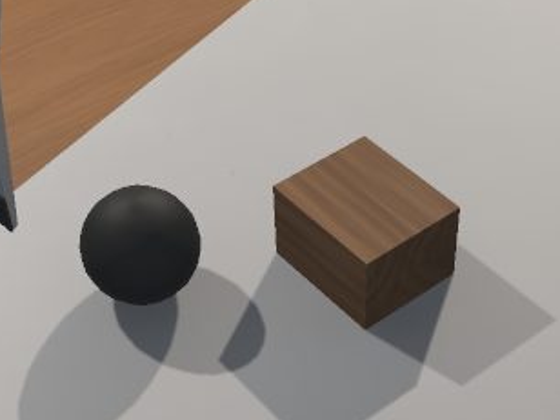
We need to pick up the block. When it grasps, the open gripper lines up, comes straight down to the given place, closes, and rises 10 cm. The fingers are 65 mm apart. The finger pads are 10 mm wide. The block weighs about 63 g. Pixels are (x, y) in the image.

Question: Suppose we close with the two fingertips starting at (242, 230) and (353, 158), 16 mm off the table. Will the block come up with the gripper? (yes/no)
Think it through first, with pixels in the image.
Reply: Way in: clear.
Between the pads: nothing. They close 2 mm to the side of it.
Answer: no
